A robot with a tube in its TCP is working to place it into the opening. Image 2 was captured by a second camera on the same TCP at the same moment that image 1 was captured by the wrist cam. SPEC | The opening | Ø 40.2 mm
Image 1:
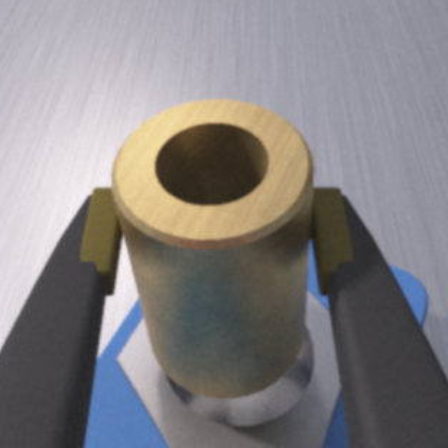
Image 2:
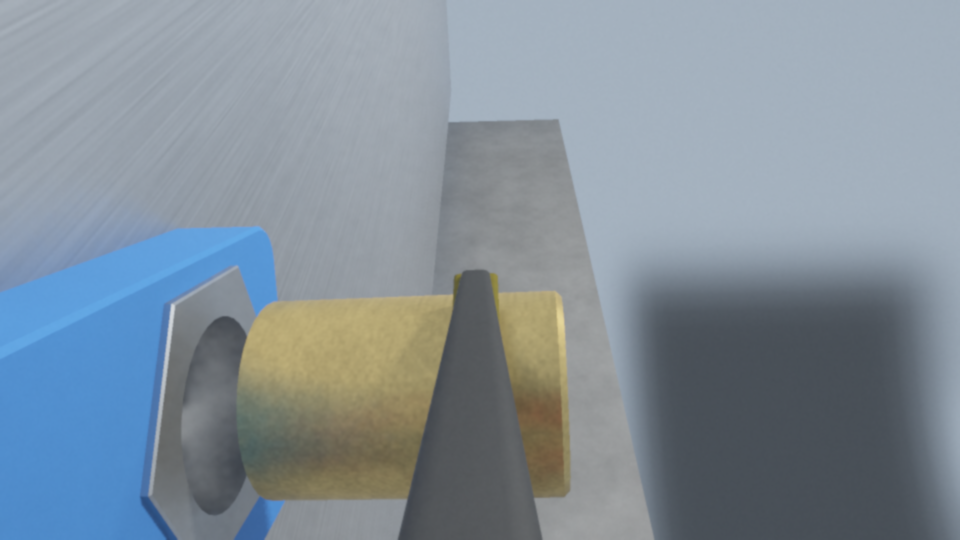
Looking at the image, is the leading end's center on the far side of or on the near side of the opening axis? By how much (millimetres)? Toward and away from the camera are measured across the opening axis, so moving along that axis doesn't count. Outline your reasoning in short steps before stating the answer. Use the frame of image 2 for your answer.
Image 2: leading end at [279, 398], opening at [225, 412]
Image 1: leading end at [226, 320], opening at [238, 349]
Let g be the gap along the axis, d the offset away from image 2's camera, and s the offset downward in image 2
s ≈ -2.7 mm
In image 2 it looks 10.4 mm out along the axis: 0.93 g + 0.36 d = 10.4
In image 1 it looks -3.2 mm across the axis (right is positive): 0.71 d + 0.7 s = -3.2
Solving: g = 11.9 mm, d = -1.8 mm
Final answer: 1.8 mm to the near side
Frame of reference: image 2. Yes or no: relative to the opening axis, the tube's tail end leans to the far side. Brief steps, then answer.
If it were straight, the tube would be seen about 73° from end-on
It's seen about 68° from end-on
Its tail end leans 73 - 68 = 5° to the near side, so its leading end points to the far side
Final answer: no
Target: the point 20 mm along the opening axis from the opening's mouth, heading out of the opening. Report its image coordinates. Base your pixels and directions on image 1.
[239, 304]
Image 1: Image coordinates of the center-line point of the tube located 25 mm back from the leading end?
[221, 262]
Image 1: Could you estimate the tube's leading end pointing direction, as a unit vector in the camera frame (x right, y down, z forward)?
[0.06, 0.76, 0.65]
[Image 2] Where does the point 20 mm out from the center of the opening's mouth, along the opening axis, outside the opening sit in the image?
[321, 410]
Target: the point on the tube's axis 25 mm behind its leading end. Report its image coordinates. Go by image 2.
[399, 395]
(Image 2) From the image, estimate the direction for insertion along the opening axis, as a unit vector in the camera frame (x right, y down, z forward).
[-1.00, 0.02, 0.02]
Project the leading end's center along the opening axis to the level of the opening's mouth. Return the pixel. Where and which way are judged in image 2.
[222, 399]
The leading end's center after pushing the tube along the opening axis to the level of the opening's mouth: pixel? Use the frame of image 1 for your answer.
[226, 346]
